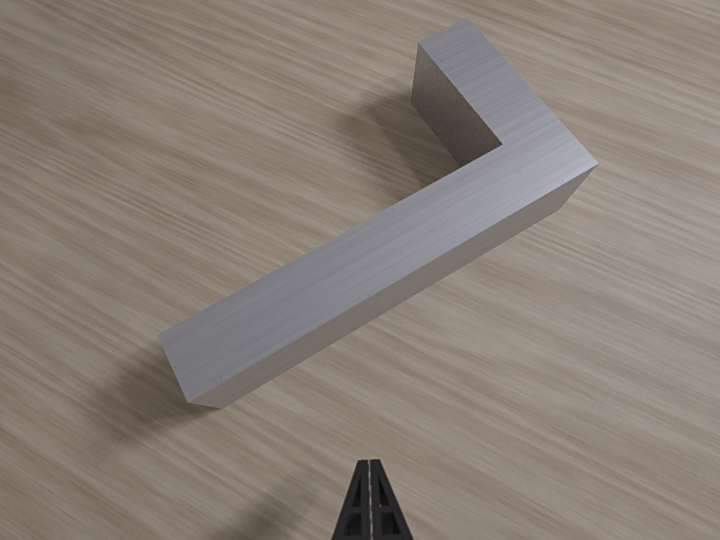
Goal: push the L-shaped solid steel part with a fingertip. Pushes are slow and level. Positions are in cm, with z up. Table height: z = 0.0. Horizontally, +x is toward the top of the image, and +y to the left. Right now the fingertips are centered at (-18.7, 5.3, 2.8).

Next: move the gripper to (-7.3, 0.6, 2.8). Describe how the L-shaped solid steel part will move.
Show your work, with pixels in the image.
The push goes from (369, 471) to (497, 129).
In the image, it goes mostly up.
The center of mass is at (412, 218). Projected to the push's height, it's at (415, 204).
The push's line passes right of the center of mass.
Pushing up, right of the center of mass, turns it counterclockwise.
Answer: It slides, and turns counterclockwise by about 15° (seen from above).

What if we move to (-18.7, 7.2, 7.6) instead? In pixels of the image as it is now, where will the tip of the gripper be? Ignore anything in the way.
(260, 492)
